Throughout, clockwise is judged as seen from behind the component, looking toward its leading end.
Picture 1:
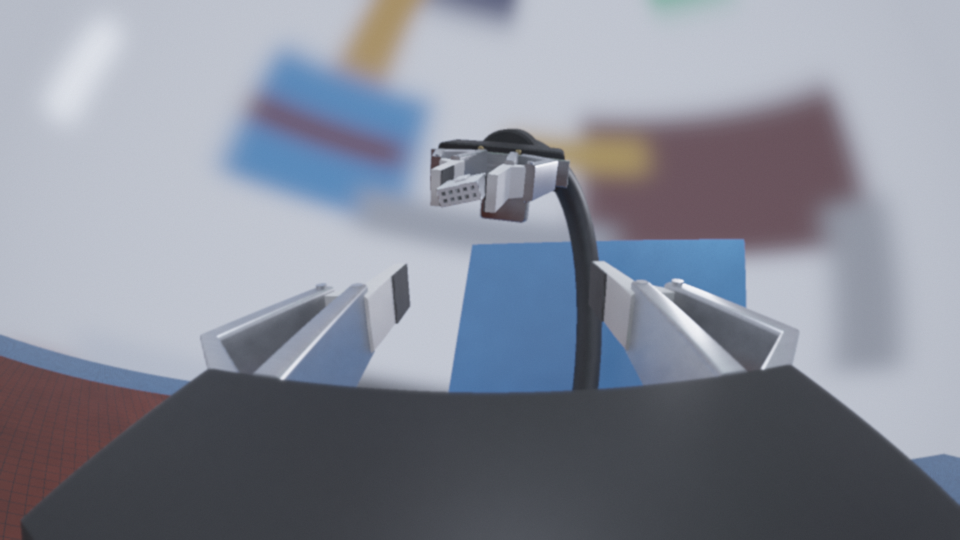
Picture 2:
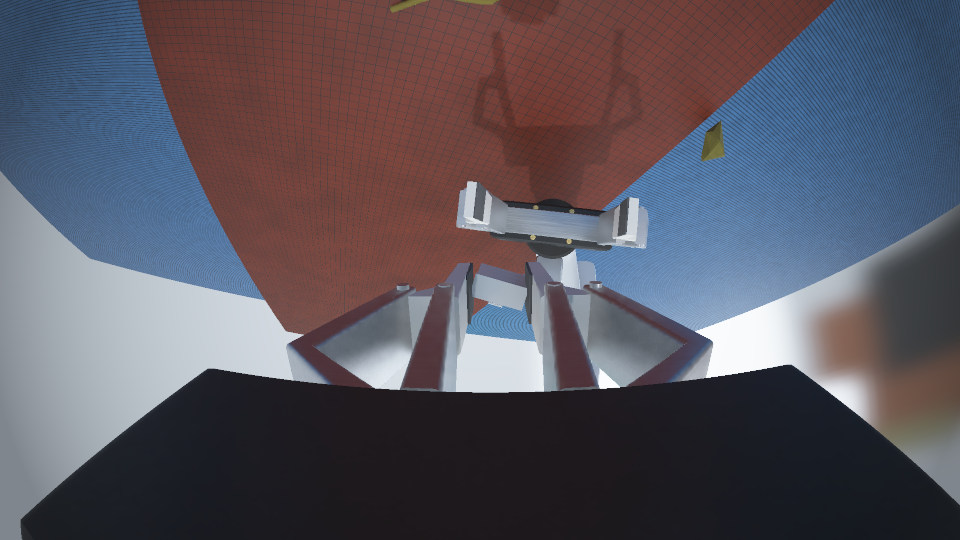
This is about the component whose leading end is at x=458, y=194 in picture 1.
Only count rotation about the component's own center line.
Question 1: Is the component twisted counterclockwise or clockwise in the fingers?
clockwise
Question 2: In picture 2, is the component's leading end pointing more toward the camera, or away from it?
away
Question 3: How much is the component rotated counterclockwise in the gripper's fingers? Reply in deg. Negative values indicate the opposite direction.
-16.7
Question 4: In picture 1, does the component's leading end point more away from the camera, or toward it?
toward
